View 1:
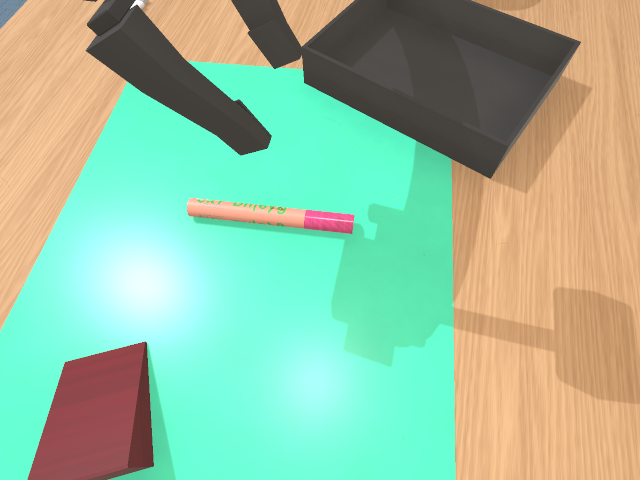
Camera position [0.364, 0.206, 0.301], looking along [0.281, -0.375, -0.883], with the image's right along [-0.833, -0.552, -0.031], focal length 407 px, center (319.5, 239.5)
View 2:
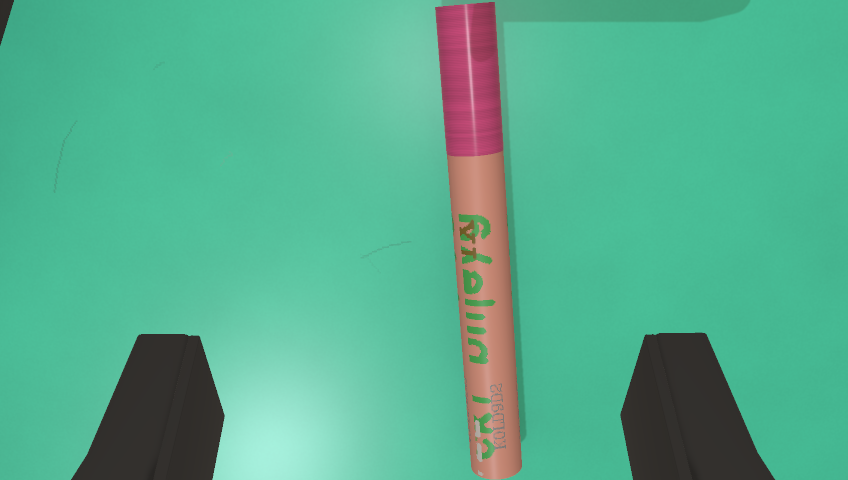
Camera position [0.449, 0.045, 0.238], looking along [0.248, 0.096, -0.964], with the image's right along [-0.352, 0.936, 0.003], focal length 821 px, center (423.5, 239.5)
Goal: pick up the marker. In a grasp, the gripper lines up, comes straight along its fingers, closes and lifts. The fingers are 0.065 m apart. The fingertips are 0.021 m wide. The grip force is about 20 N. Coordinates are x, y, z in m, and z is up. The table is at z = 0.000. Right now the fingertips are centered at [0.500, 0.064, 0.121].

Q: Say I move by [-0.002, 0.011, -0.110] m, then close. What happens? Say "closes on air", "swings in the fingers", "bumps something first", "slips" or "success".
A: success

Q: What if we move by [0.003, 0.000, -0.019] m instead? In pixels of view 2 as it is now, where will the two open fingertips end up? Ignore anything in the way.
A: [232, 343] and [596, 342]
